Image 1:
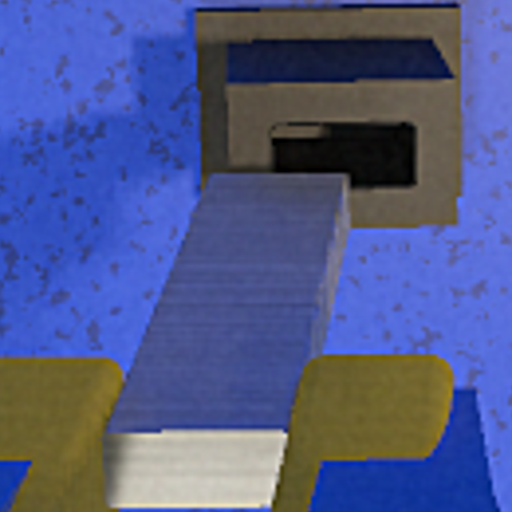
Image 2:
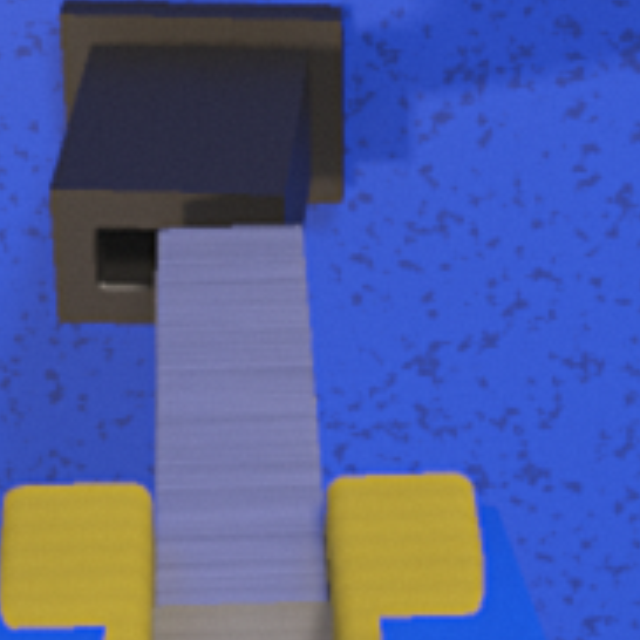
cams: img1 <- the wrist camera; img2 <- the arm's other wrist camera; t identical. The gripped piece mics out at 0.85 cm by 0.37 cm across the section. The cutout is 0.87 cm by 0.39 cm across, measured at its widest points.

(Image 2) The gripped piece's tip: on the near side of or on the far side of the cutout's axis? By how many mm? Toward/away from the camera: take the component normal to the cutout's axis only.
near side, 3 mm

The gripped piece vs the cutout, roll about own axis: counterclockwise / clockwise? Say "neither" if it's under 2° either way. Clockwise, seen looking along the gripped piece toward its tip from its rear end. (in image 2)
neither

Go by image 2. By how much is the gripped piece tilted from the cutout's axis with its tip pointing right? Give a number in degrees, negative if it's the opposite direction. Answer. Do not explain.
-5

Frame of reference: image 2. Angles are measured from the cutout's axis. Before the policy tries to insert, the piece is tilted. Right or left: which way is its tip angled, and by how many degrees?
Left, 5 degrees

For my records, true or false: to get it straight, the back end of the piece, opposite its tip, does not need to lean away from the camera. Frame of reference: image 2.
False

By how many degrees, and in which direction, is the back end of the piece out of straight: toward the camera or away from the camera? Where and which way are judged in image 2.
6°, toward the camera
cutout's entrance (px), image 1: (343, 156)
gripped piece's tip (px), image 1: (279, 203)
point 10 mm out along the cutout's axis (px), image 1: (351, 187)
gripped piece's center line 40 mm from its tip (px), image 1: (203, 449)
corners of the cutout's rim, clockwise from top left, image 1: (272, 126), (413, 123), (414, 185), (274, 189)
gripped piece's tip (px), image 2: (231, 256)
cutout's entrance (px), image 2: (169, 259)
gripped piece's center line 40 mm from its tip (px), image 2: (241, 608)
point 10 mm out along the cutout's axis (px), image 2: (149, 347)
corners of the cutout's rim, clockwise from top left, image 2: (95, 229), (240, 233), (242, 290), (98, 286)
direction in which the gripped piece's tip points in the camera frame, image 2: [-0.04, -0.49, 0.87]
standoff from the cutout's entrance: 3 mm
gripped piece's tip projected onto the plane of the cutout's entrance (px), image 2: (236, 229)
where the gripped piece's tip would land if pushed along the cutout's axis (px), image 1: (278, 193)
